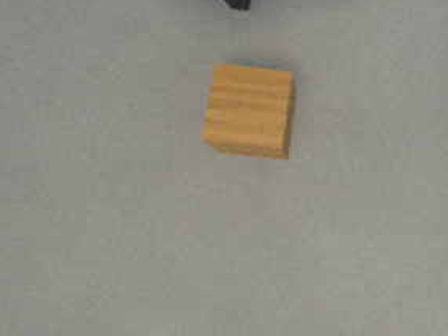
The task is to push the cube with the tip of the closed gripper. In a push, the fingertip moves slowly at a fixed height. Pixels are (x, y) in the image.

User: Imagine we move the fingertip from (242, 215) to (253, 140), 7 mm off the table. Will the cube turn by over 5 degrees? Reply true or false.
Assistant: false
